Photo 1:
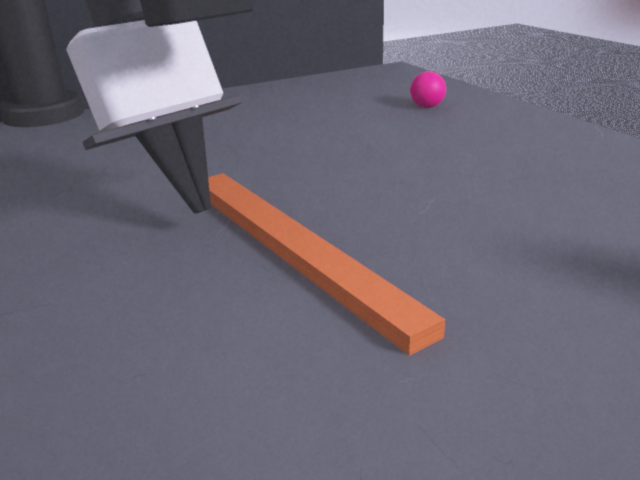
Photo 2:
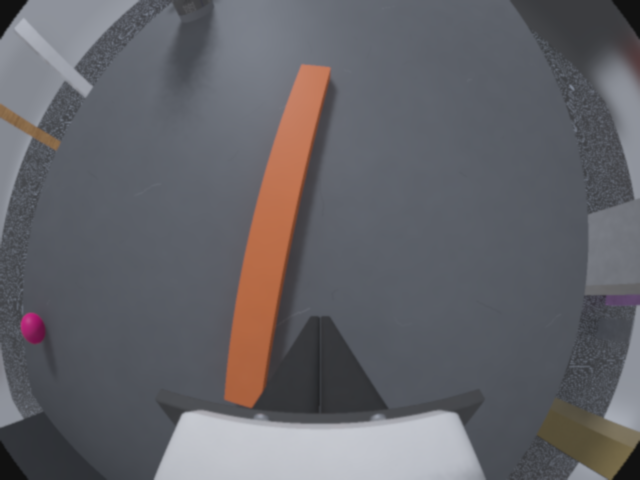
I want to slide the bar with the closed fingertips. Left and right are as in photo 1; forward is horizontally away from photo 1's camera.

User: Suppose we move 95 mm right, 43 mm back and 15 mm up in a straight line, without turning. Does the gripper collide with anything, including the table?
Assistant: No.
